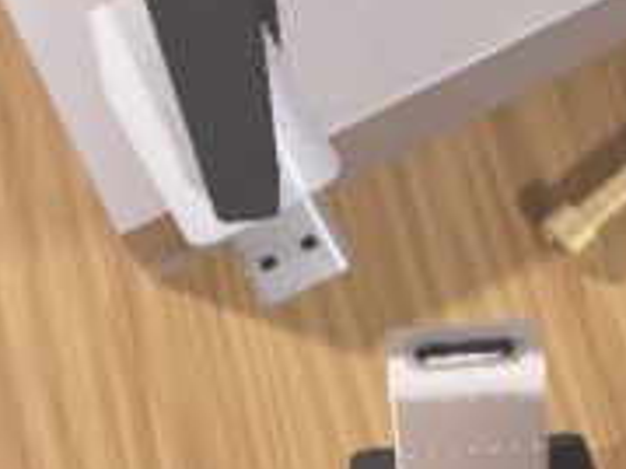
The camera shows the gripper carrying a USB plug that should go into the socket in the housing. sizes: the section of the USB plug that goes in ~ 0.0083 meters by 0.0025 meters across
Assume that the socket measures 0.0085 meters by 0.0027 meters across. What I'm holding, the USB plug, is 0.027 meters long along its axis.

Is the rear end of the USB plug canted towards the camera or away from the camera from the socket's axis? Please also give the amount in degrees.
Away, 25°

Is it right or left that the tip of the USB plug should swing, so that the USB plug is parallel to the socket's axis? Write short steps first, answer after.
Tip at [310, 284]
10 mm back along its center line: [249, 175]
If it were straight, that would be at [296, 181]
The difference has a component of 50.1 px left
At about 13.06 px/mm, that's 50.1 / 13.06 = 3.8 mm
Its rear end leans asin(3.8 / 10) = 22° that way, so its tip points right
Answer: Left

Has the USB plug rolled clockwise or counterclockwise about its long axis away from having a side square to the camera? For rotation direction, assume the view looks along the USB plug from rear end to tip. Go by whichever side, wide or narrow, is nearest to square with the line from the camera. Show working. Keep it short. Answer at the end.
Across its tip, its midline runs from [266, 307] to [356, 262]
Square to the camera, that would run from [265, 310] to [355, 259]
So it's rolled about 14° clockwise
Answer: Clockwise

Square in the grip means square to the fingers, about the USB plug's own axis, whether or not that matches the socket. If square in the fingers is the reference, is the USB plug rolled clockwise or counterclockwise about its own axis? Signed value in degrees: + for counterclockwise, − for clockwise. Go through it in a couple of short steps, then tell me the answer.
Across its tip, its midline runs from [266, 307] to [356, 262]
Square in the fingers, that would run from [267, 305] to [355, 263]
So it's rolled about 5° counterclockwise
Answer: 5

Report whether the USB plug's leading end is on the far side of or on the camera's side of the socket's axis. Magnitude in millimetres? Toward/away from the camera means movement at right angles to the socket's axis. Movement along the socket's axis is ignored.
Camera's side, 0.4 mm

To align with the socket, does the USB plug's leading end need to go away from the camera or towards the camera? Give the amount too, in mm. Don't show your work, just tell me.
Away, 0.4 mm

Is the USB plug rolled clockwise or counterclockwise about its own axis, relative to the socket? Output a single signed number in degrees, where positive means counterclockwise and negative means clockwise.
1

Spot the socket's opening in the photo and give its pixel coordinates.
[464, 350]

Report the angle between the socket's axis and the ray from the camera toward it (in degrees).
48°

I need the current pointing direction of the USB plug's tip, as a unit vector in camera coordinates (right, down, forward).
[0.46, 0.87, 0.18]

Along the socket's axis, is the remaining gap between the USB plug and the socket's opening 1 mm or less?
No

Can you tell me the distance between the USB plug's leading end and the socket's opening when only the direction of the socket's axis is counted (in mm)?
9.0 mm

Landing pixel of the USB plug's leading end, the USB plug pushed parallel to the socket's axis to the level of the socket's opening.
[322, 368]
